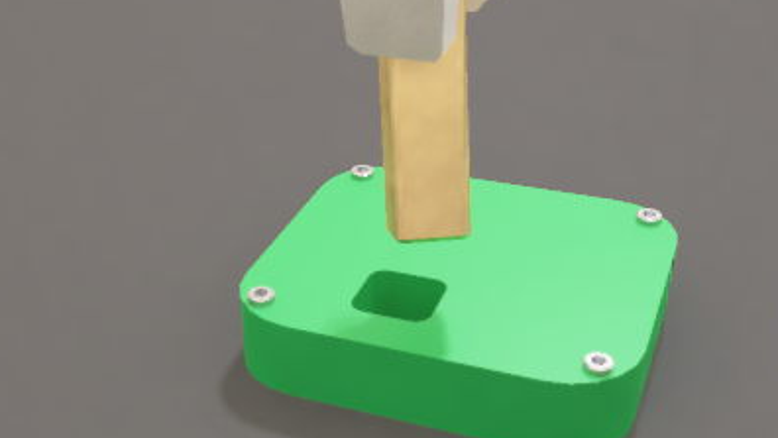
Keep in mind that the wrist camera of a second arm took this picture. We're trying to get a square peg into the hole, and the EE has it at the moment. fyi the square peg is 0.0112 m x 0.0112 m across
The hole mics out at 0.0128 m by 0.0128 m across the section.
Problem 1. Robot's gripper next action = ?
Tilt the square peg's tail end 4 degrees right and 18 degrees towards the camera, pivoting on its tip. Turn it 27 degrees clockwise, as seen from its tail end. Move the square peg 4.0 mm left and 2.4 mm away from the camera. Then push it straight in.
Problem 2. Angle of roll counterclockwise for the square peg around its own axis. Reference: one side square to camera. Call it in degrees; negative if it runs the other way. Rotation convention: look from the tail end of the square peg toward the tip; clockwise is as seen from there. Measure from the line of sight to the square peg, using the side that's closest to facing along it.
9
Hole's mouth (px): (399, 294)
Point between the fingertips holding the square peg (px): (424, 26)
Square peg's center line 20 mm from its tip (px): (422, 96)
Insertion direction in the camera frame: [0.04, 0.83, 0.55]
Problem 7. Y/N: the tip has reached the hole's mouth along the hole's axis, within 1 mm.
No
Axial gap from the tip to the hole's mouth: 12.0 mm
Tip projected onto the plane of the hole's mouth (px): (425, 304)
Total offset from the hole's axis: 4.7 mm
